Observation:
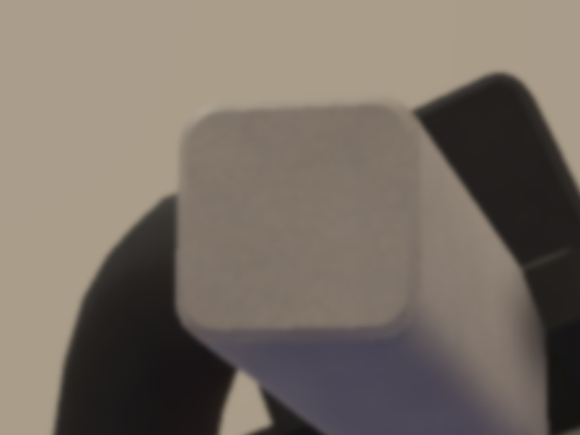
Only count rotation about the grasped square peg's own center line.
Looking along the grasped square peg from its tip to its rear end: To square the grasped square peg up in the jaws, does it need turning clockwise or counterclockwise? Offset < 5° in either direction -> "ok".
Counterclockwise
